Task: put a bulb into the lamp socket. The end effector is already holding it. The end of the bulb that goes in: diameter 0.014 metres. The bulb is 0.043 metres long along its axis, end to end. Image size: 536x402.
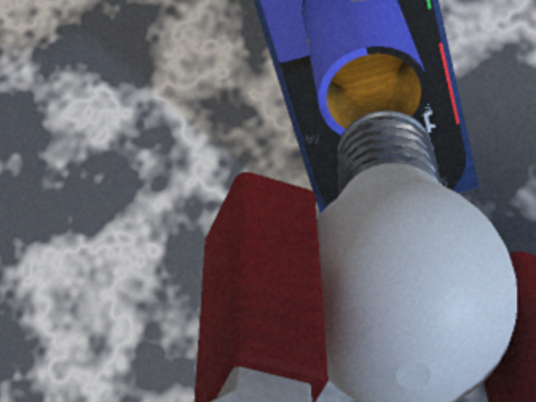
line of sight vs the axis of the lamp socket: 32.8°

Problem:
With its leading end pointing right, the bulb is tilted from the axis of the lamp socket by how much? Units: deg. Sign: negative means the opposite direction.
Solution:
4.5

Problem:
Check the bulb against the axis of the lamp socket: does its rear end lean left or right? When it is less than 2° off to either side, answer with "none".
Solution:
left
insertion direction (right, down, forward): [-0.08, -0.43, 0.90]
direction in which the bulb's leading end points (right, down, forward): [0.01, -0.40, 0.92]

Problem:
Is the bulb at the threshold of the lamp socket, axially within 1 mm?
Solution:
no
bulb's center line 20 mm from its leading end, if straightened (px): (409, 241)
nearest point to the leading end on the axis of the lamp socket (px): (387, 144)
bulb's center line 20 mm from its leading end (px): (395, 237)

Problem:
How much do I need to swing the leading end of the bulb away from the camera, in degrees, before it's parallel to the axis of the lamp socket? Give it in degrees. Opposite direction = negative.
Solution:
-3.3

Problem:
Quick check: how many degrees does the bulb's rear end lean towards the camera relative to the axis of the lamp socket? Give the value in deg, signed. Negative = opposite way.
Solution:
3.3
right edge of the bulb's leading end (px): (430, 139)
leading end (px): (384, 149)
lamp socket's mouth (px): (373, 95)
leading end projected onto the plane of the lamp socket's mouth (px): (371, 100)

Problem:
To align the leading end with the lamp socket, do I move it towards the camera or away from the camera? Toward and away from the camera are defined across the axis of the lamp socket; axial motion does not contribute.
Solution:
towards

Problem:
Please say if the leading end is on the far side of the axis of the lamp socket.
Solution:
yes
